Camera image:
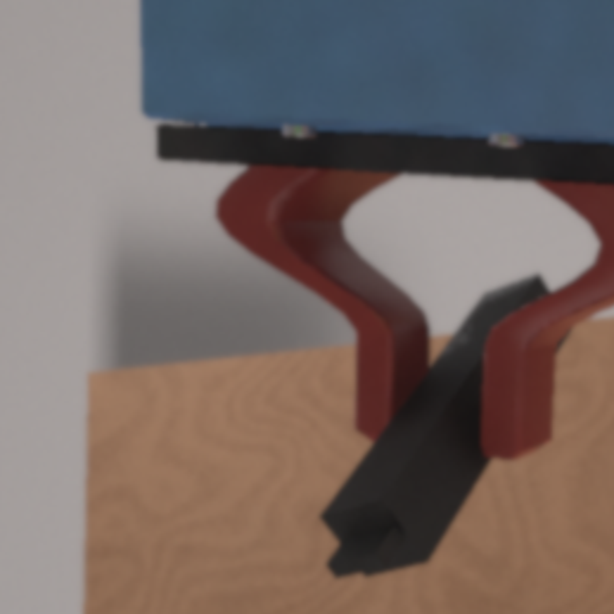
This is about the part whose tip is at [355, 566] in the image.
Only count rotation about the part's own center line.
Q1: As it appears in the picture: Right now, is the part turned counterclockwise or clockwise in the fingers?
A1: counterclockwise
